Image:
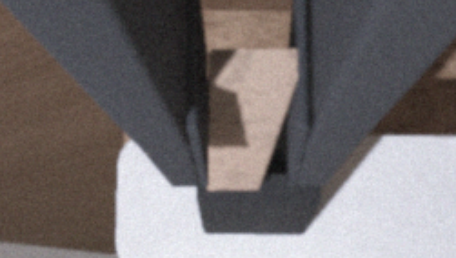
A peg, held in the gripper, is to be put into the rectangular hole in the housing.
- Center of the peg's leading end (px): [233, 180]
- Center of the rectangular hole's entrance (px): [259, 161]
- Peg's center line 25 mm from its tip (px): [237, 155]
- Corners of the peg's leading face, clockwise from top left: [206, 171], [259, 171], [259, 190], [206, 190]
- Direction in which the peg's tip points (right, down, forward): [-0.03, 0.06, 1.00]
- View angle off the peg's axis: 9.2 degrees
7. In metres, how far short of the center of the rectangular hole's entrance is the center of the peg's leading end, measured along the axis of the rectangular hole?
Can't tell exactly from nearly end-on: roughly 0.0000 to 0.0120 m. A side view would settle it.
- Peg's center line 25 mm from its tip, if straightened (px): [233, 150]
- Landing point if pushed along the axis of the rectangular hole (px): [233, 183]
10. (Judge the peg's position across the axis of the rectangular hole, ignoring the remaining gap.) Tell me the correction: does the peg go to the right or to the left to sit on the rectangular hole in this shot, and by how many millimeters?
To the right, 4.8 millimeters
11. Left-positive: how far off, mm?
4.8 mm
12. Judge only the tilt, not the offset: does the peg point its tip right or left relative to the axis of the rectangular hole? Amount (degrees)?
1.6 degrees left
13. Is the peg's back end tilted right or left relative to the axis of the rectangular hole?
Right
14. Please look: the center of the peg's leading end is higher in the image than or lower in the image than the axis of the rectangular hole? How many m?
0.0041 m lower
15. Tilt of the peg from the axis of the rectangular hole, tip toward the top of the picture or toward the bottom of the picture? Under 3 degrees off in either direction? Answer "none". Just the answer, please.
none
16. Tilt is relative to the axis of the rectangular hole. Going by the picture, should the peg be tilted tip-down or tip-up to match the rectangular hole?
tip-down
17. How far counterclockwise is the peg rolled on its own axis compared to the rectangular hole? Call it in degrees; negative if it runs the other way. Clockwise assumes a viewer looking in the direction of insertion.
1.3
